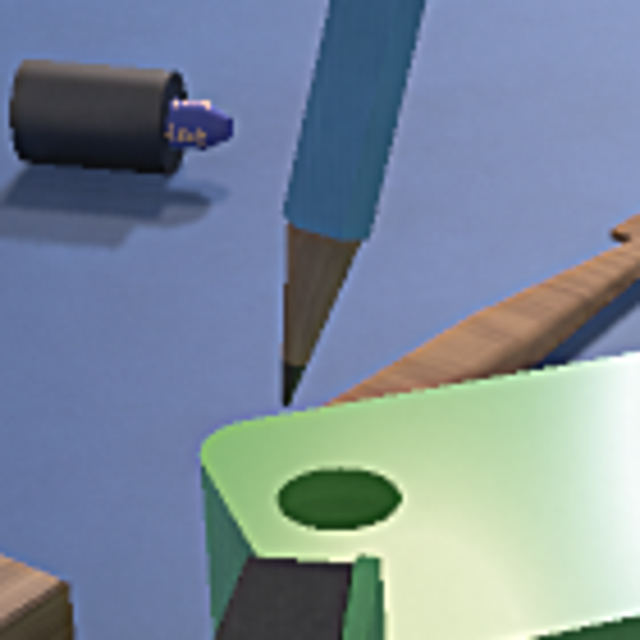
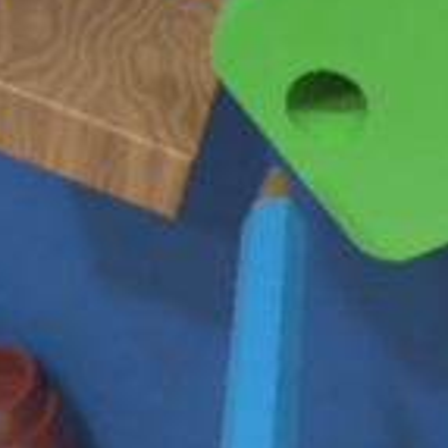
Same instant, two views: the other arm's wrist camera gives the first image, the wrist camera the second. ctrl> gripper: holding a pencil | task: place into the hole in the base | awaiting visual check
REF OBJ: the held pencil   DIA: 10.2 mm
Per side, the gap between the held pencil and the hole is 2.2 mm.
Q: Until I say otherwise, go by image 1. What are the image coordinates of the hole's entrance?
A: (339, 498)
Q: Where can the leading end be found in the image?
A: (284, 405)
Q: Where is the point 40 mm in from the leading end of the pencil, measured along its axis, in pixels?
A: (364, 61)
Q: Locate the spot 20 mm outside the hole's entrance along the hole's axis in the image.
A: (334, 346)
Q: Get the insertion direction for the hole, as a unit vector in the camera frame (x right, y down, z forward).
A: [-0.04, 0.82, 0.57]
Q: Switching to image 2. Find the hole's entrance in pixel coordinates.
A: (326, 108)
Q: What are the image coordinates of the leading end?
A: (278, 161)
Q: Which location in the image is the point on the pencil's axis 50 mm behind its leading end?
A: (266, 329)
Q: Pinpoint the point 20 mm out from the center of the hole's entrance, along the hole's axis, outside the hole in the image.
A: (303, 196)
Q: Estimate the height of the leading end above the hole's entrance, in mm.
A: 12.0 mm
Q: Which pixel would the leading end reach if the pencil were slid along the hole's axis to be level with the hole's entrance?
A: (292, 108)
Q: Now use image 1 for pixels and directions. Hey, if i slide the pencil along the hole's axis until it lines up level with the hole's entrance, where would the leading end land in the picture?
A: (289, 494)
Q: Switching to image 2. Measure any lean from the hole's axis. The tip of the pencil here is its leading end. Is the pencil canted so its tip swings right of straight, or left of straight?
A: Left
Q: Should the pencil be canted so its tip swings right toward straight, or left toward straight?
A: Right
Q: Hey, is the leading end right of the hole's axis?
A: No
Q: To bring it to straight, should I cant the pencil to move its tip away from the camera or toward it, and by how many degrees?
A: Tip toward the camera, 18°
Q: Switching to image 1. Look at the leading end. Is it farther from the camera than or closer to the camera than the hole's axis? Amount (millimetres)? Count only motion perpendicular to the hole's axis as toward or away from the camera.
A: Farther, 1.2 mm
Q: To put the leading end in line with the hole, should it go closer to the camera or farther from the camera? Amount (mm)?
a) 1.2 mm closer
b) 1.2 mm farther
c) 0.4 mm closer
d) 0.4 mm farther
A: a
